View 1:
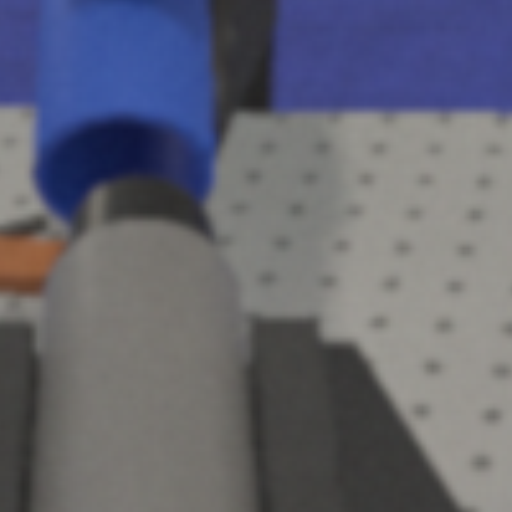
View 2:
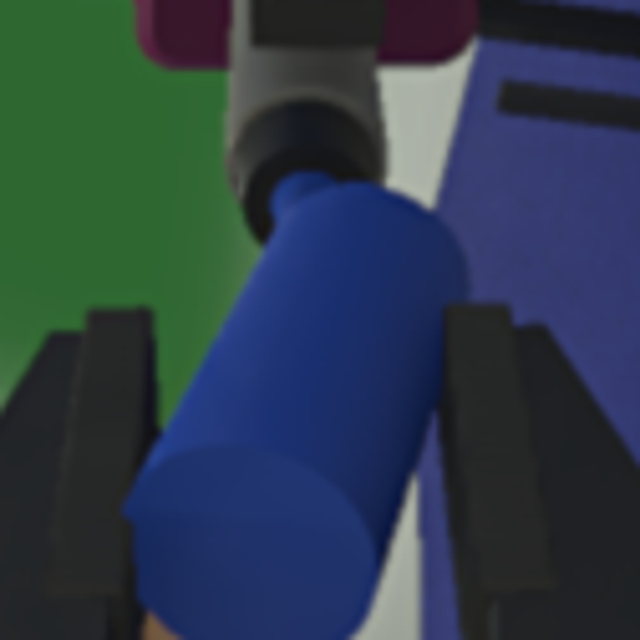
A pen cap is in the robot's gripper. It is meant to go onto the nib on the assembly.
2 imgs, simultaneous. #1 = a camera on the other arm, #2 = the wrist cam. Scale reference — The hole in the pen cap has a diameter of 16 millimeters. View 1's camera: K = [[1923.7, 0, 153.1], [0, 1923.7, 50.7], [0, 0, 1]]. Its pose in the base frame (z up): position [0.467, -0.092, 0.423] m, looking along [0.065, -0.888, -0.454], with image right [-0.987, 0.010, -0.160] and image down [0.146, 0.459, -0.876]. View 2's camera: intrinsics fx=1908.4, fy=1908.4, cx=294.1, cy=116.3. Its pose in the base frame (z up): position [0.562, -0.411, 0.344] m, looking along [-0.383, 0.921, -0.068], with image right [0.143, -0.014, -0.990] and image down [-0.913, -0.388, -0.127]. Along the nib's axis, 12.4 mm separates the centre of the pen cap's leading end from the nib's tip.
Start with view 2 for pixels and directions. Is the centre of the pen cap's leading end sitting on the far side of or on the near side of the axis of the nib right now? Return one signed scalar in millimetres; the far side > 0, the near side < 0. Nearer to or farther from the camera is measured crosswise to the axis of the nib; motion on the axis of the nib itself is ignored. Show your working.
View 2: leading end at (368, 277), nib at (309, 234)
View 1: leading end at (123, 177), nib at (141, 200)
Let g be the gap along the axis, d the offset away from view 2's camera, and s the offset to the right in view 2
s ≈ 5.1 mm
In view 2 it looks 4.0 mm out along the axis: 0.44 g + 0.9 d - 0.03 s = 4.0
In view 1 it looks 2.3 mm out along the axis: 0.53 g - 0.05 d - 0.85 s = 2.3
Solving: g = 12.4 mm, d = -1.4 mm
Answer: -1.4
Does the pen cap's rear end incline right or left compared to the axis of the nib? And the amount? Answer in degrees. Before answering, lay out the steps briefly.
Leading end at (368, 277)
30 mm back along its center line: (289, 459)
If it were straight, that would be at (385, 463)
The difference has a component of 96.0 px left
At about 13.3 px/mm, that's 96.0 / 13.3 = 7.2 mm
Its rear end leans asin(7.2 / 30) = 14° that way, so its leading end points right
Answer: left, 14°
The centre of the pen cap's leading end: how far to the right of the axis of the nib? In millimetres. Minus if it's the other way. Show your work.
Leading end at (368, 277), nib at (309, 234)
Gap along the axis ≈ 12.4 mm
Pushed straight on, it lands at (362, 216)
Its miss has a component of 53.7 px right
Scale that way ≈ 10.46 px/mm
Offset = 53.7 / 10.46 = 5.1 mm
Answer: 5.1
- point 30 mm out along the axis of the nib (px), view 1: (139, 53)
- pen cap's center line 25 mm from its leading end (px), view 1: (124, 17)
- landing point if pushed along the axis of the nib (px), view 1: (123, 245)
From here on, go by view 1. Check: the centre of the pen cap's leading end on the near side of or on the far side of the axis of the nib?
far side
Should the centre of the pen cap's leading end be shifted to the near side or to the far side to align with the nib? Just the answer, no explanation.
near side
